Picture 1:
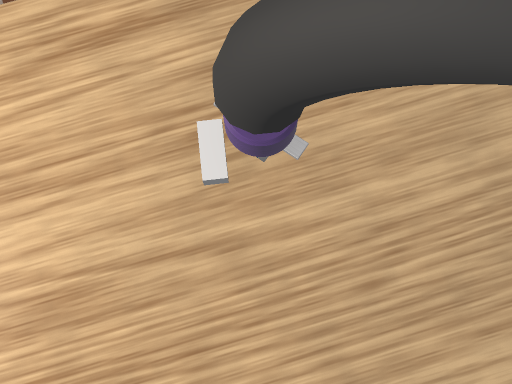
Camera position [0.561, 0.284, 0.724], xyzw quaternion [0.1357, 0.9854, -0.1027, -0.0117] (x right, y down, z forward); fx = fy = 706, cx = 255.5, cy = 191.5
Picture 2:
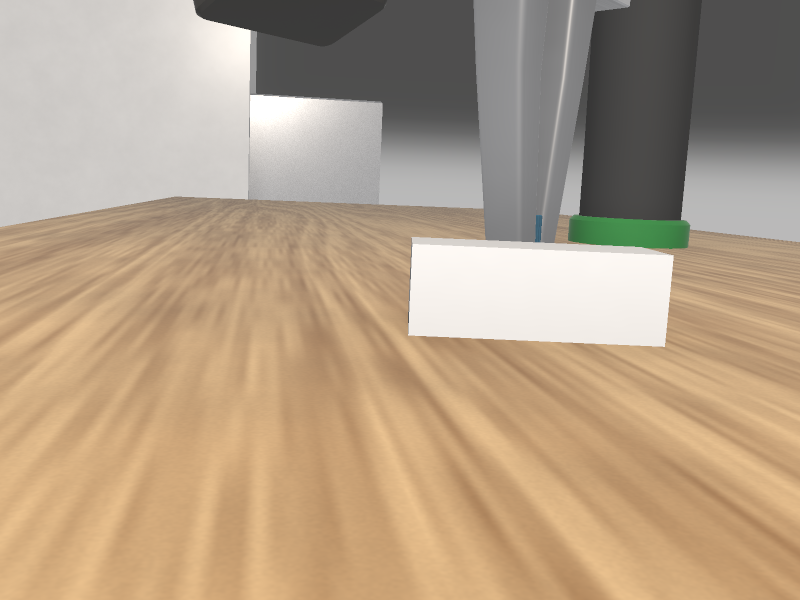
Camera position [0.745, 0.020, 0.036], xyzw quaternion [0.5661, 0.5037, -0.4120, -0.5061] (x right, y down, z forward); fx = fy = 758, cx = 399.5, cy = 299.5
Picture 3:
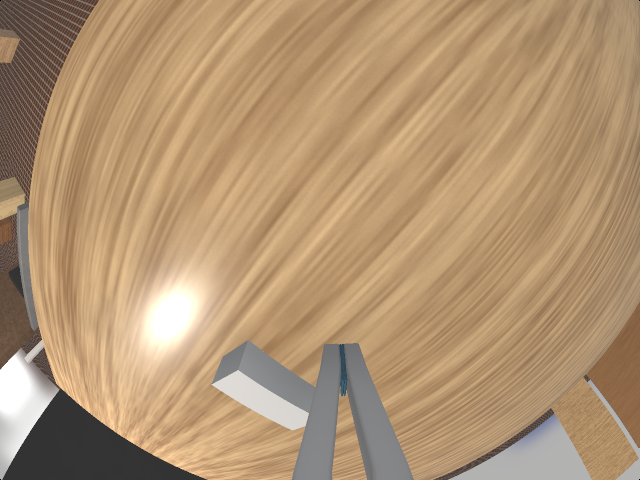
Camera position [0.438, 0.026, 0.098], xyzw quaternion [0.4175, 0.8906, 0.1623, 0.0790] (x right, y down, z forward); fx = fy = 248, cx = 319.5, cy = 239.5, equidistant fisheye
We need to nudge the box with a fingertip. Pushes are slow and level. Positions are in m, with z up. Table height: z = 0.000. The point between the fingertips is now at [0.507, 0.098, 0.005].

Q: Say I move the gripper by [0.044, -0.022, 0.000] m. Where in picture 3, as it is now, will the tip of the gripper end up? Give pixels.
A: [262, 372]

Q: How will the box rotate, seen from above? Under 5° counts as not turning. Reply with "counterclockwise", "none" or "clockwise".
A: counterclockwise

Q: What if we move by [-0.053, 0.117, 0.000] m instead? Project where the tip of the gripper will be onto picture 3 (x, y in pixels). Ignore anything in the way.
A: [501, 363]

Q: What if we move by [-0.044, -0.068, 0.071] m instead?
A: [216, 339]

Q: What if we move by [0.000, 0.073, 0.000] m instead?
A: [418, 391]

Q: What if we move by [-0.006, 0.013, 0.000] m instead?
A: [366, 355]
